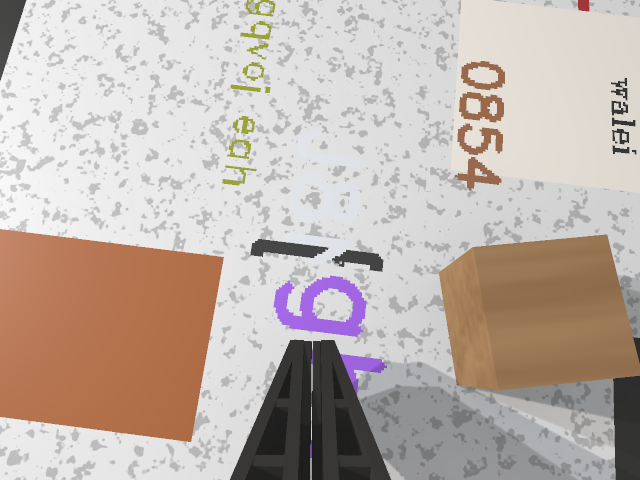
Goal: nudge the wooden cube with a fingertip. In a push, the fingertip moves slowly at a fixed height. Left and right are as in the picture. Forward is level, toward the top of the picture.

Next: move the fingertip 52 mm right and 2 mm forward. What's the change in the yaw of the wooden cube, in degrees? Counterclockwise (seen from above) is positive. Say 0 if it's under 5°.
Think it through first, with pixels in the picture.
The push goes from (312, 368) to (533, 359).
In the picture, it goes mostly right.
The center of mass is at (525, 316). Projected to the push's height, it's at (517, 318).
The push's line passes below the center of mass.
Pushing right, below the center of mass, turns it counterclockwise.
Answer: 42

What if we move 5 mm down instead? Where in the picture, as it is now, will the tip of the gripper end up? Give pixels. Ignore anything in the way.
(312, 368)

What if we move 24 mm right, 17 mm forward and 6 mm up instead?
(417, 293)

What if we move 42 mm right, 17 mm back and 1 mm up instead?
(498, 448)

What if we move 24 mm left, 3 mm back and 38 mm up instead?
(157, 388)
